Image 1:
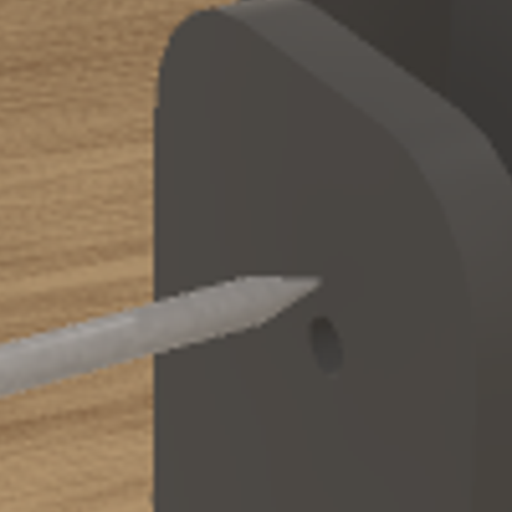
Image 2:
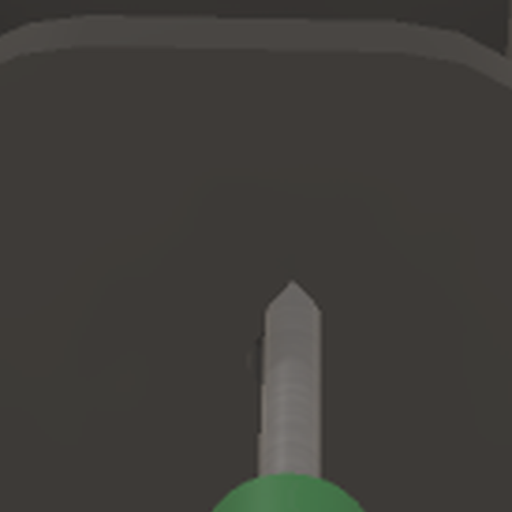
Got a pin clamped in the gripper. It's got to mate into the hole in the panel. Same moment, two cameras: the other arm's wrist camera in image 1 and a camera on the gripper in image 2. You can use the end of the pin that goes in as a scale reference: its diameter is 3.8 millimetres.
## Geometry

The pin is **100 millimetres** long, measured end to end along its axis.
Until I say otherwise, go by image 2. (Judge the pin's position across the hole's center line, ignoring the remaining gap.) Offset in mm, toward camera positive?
6.3 mm

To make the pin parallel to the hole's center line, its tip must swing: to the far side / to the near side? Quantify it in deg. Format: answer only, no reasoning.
far side, 1 degree

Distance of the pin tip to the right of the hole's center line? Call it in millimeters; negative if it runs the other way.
0.7

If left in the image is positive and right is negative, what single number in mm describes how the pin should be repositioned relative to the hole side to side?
+0.7 mm

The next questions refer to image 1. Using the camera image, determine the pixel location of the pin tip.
(318, 282)

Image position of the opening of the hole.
(325, 345)

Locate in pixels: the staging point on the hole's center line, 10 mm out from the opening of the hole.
(216, 376)

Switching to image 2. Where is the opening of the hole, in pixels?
(283, 360)

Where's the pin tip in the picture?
(293, 285)

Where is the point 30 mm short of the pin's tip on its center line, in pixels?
(289, 479)

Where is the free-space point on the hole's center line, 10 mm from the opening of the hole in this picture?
(283, 420)

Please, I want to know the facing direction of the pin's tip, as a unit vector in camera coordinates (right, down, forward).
[0.02, -0.56, 0.83]

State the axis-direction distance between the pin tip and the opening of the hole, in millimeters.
1.2 mm

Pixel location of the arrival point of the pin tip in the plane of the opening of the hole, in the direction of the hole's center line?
(293, 279)

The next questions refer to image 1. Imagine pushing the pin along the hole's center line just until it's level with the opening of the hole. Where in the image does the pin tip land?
(331, 279)

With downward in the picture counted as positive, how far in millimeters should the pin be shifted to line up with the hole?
+5.0 mm

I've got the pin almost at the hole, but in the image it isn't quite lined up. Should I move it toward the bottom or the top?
bottom
